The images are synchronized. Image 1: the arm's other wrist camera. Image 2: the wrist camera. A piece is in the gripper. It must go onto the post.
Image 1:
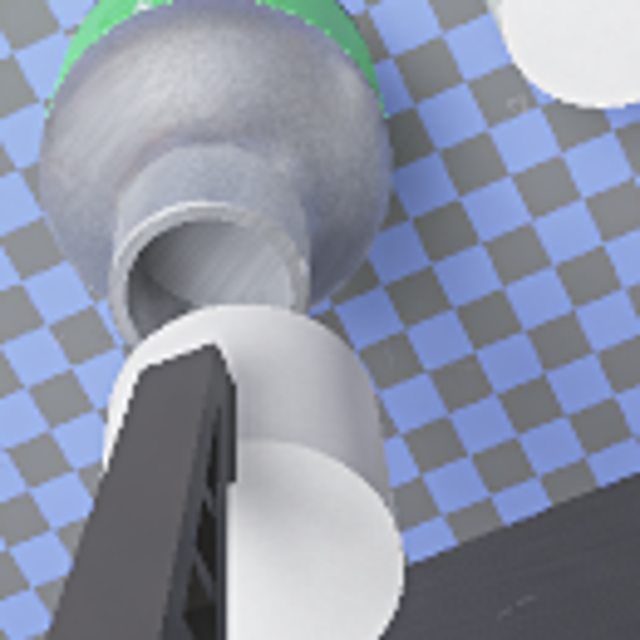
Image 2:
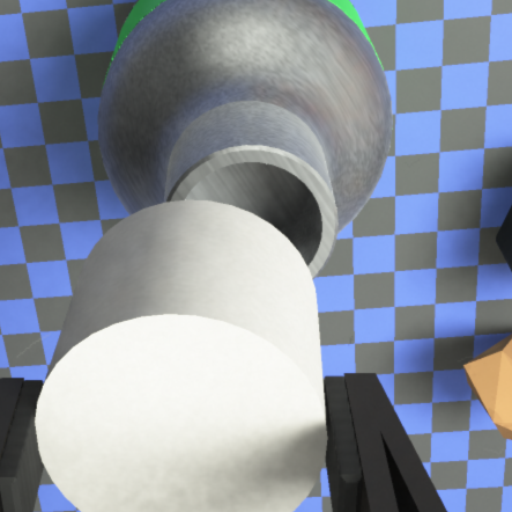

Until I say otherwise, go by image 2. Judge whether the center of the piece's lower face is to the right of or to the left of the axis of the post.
left
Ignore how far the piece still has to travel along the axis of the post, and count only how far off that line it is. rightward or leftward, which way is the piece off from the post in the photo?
leftward
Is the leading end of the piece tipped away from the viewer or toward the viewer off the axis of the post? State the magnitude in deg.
1° toward
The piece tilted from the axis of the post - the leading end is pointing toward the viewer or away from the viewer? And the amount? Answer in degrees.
1° toward
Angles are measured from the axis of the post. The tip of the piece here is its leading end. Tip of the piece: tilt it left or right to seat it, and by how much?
Left by 2°
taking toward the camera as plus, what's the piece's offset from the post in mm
-1.6 mm
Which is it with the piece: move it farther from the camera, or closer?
Move it closer to the camera, 1.6 mm.
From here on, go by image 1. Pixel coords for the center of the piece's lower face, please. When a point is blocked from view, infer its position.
[243, 421]
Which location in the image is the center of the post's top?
[208, 296]
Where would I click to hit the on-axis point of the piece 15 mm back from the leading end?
[246, 507]
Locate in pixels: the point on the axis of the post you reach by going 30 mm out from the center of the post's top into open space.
[201, 436]
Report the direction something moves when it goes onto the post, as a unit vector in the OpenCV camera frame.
[0.02, -0.31, 0.95]
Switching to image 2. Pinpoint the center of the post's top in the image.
[249, 230]
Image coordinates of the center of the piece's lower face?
[195, 309]
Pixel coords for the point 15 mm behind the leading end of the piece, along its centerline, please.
[186, 382]
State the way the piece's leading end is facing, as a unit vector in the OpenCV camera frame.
[0.08, -0.52, 0.85]
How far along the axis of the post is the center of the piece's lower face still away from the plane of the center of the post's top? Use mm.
17.8 mm
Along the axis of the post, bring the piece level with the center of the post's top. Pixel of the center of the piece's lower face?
[198, 241]
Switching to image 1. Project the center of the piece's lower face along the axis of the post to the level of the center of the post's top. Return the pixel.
[243, 340]
